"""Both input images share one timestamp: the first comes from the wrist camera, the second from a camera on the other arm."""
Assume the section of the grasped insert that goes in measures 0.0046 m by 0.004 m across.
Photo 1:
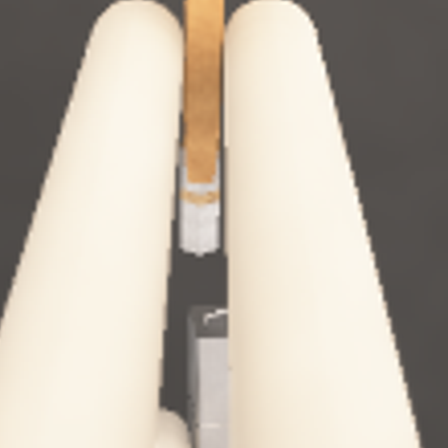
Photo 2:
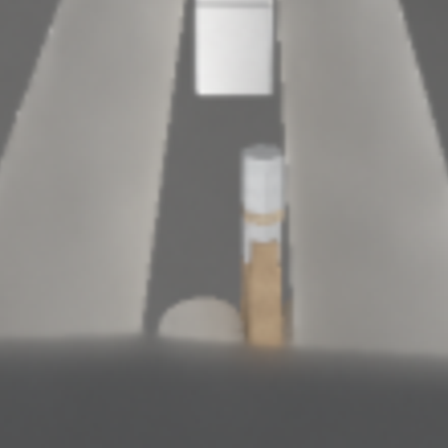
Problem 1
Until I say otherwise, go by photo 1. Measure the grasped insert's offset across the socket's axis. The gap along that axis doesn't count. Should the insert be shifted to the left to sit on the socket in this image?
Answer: No

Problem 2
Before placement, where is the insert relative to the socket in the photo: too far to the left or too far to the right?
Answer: It's too far to the left.

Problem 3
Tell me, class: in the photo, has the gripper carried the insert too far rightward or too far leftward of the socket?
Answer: It has carried it too far leftward.

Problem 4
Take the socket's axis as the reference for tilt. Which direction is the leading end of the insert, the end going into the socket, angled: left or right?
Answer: left

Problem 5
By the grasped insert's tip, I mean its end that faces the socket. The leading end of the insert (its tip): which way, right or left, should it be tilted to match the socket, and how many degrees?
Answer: Right, 2°

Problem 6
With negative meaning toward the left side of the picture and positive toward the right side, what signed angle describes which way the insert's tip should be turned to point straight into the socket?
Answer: +2°

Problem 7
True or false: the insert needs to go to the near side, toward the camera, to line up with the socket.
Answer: False

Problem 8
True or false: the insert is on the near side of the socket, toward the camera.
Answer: True

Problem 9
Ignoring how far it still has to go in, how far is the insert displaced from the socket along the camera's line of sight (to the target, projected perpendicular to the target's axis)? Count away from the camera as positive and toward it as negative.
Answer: -1.5 mm

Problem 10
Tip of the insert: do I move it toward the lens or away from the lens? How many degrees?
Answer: Toward the lens, 13°
